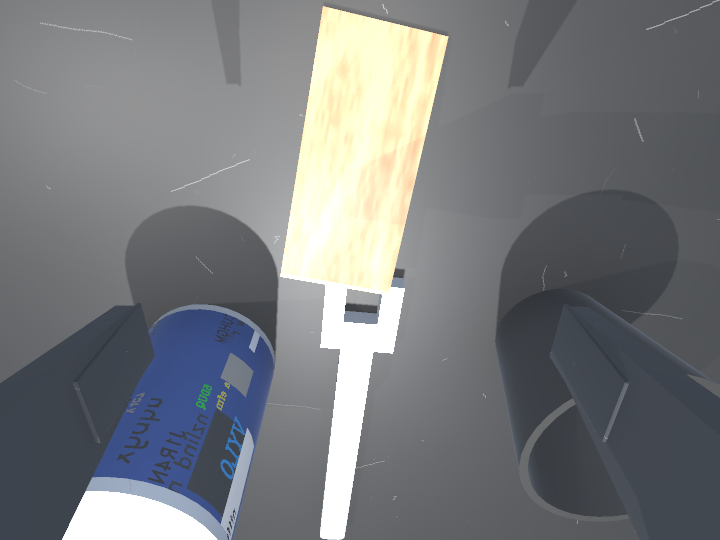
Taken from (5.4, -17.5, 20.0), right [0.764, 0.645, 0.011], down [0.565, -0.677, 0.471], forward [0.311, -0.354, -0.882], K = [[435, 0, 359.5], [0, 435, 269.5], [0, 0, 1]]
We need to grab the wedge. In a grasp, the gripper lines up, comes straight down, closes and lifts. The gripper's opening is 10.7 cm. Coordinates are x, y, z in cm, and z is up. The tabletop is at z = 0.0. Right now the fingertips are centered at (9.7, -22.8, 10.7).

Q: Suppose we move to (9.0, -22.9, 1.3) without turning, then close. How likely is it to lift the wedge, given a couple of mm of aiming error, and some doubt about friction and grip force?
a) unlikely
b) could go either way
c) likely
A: c

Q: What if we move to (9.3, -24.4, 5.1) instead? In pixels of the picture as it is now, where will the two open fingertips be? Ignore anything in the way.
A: (178, 266) and (455, 267)

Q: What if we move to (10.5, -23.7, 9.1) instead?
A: (178, 332) and (525, 333)

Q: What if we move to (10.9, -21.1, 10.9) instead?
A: (219, 315) and (640, 316)

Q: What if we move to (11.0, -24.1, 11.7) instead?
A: (152, 411) and (560, 411)

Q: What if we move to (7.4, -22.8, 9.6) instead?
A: (82, 261) and (483, 262)

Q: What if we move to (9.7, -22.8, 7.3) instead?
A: (191, 268) and (514, 270)

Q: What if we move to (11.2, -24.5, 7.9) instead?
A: (197, 336) and (508, 336)

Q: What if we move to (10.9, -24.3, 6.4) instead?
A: (205, 305) and (494, 305)
